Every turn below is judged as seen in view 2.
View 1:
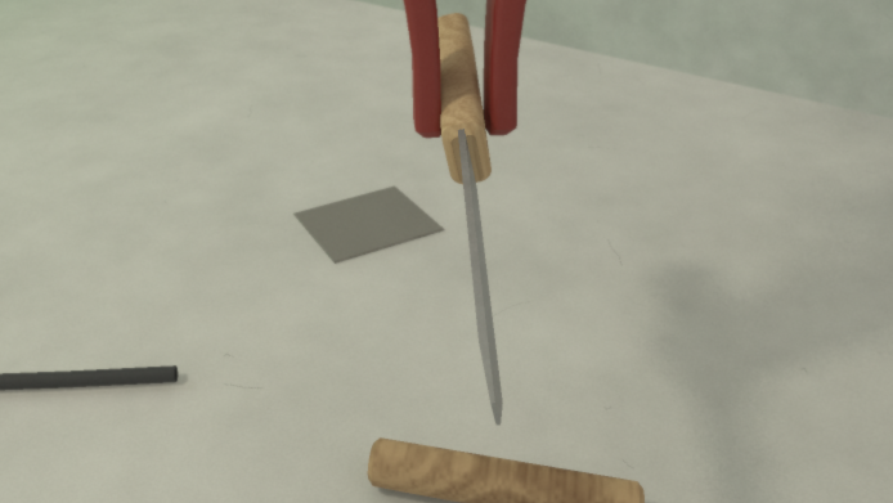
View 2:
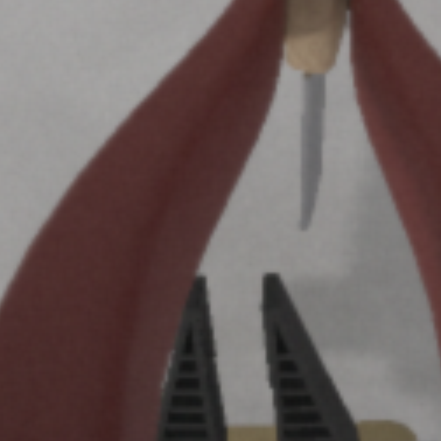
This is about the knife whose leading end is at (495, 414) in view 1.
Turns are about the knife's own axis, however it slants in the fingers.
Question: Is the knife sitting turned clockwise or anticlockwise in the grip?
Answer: Clockwise
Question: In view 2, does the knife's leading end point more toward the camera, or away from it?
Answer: Away
